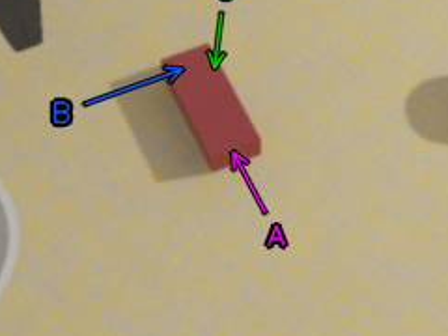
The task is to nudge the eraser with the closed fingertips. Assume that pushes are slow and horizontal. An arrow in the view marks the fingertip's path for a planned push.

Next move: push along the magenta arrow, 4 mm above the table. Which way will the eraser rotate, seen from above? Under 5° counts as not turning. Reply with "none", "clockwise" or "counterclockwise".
none
